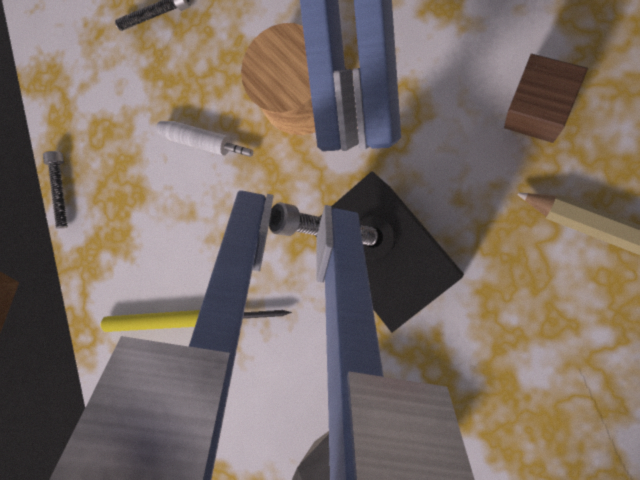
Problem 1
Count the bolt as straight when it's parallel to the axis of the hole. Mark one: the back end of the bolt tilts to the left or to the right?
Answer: left
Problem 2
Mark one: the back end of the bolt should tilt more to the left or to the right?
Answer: right
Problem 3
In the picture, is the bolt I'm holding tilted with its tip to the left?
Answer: No
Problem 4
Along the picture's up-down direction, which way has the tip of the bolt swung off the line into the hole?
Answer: Downward
